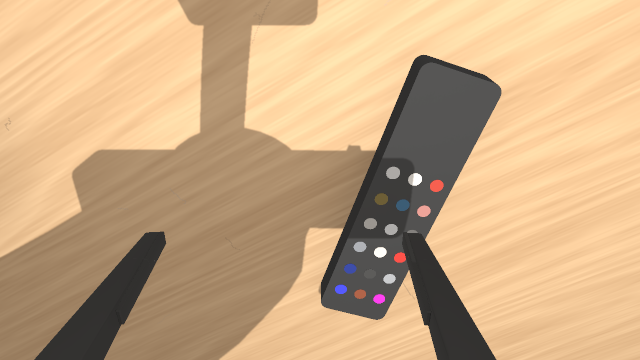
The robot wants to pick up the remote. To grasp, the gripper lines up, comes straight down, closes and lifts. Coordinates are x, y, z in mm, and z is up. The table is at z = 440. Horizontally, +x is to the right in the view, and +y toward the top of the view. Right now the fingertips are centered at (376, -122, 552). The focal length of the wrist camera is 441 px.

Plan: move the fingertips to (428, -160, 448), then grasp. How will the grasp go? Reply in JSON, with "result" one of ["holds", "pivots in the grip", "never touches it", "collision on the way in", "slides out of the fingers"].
{"result": "holds"}

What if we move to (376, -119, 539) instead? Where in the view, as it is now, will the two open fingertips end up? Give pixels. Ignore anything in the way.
(176, 203) and (396, 204)

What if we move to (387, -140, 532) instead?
(223, 247) and (420, 248)
